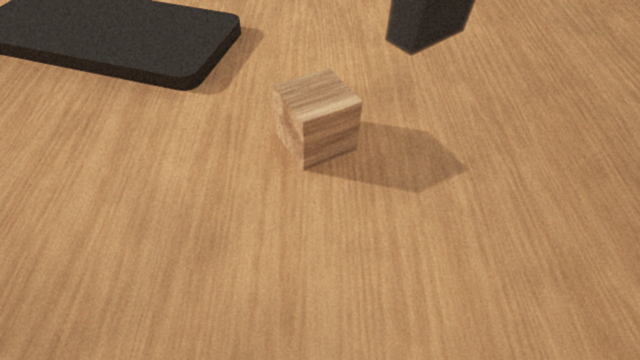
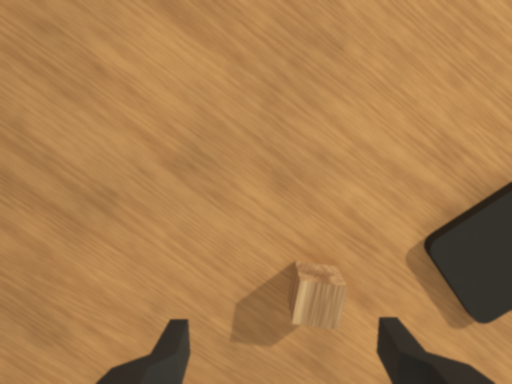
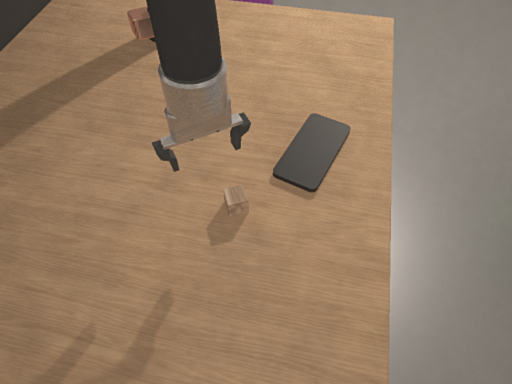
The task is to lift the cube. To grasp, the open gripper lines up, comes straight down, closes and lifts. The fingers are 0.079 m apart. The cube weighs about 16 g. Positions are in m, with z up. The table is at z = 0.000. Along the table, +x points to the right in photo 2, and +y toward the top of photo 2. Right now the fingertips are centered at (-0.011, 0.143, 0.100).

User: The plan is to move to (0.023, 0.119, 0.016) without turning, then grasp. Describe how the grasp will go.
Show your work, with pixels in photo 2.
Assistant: Open fingertips: (265, 290) and (384, 289)
Their height above the table: 0.016 m
Way in: clear.
The fingers overlap it by 0.014 m from their tips.
Width at the pads: 0.031 m
Once gripped, the pads press on it about 5° from head-on.
Weight: about 16 g
Center of mass: (315, 293), 0.003 m horizontally from the middle of where it's gripped
The pads can hold that.
Answer: It's held firmly, and lifts cleanly.
